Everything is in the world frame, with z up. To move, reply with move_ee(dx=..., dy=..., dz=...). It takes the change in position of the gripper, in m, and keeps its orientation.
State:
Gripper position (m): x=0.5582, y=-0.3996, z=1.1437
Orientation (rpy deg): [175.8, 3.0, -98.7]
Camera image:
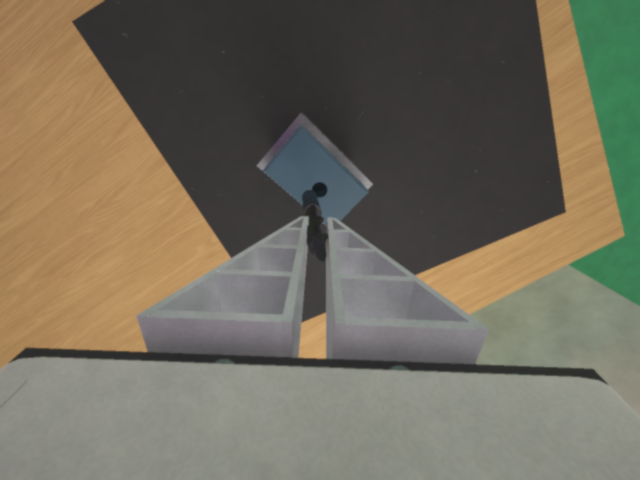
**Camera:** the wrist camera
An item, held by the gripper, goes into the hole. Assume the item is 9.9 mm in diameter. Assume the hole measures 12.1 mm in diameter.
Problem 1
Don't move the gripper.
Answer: move_ee(dx=0.0000, dy=0.0000, dz=0.0000)
